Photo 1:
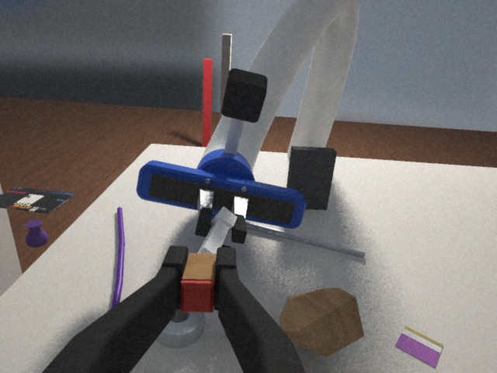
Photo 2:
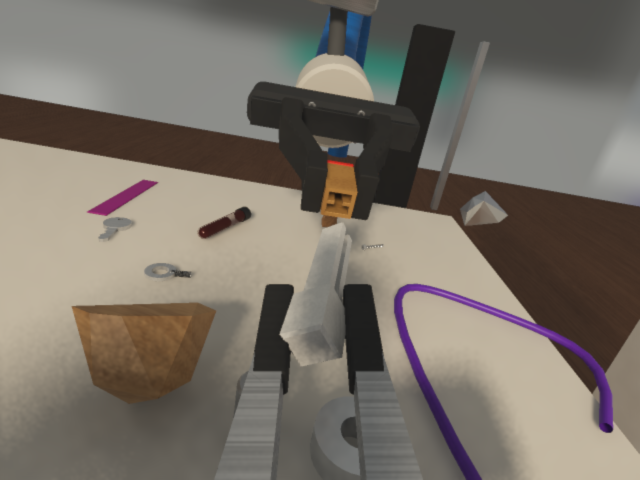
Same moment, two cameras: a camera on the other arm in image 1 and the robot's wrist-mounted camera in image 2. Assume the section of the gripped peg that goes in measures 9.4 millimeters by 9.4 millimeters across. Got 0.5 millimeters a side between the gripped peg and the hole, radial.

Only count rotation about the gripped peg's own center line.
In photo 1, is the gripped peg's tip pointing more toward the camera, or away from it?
Toward

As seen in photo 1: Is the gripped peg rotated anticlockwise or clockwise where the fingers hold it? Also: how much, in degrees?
Clockwise, 26°
